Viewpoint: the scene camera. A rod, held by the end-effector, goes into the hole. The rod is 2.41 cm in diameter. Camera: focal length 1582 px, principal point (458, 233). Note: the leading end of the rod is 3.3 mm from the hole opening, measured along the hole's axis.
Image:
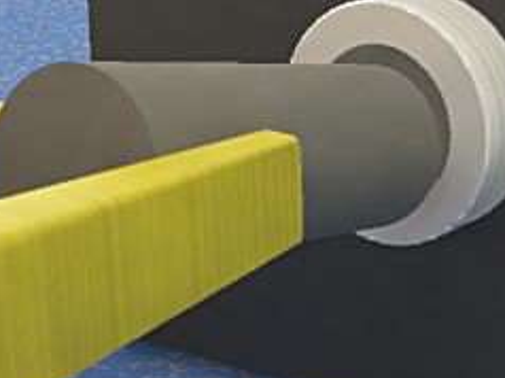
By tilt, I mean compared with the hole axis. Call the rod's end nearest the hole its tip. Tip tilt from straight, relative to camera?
8° away from the camera.

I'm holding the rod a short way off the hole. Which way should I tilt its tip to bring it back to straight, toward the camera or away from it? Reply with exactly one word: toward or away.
toward

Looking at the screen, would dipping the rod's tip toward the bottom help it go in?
No

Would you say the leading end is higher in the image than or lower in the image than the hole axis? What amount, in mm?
Lower, 2.3 mm

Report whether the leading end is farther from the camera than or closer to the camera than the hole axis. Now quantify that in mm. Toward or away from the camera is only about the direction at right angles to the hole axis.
Farther, 1.2 mm

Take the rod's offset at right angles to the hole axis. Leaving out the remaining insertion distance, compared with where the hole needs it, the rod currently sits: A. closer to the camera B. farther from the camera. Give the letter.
B

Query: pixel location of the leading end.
(368, 146)

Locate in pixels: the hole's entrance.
(381, 125)

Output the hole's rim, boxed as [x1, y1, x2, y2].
[315, 43, 450, 205]

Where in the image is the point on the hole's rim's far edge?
(321, 147)

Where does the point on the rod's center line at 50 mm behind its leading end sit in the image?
(155, 163)

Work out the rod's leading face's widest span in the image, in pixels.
163 px

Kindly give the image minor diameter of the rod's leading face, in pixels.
140 px

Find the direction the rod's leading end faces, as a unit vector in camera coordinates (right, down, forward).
[0.46, -0.09, 0.88]

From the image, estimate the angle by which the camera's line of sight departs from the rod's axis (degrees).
31°

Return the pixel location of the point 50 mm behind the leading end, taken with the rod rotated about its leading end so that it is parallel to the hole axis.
(132, 233)

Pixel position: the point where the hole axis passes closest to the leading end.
(368, 129)

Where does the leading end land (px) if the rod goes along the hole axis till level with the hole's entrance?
(380, 141)
